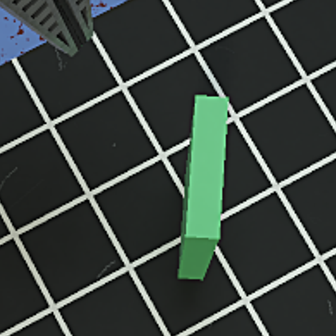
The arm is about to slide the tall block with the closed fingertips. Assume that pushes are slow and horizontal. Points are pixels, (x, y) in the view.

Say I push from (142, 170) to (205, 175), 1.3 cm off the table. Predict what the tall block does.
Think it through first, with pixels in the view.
In the view, it goes mostly right.
The center of mass is at (199, 200). Projected to the push's height, it's at (195, 219).
The push's line passes above the center of mass.
Pushing right, above the center of mass, turns it clockwise.
Answer: It slides, and turns clockwise by about 25° (seen from above).
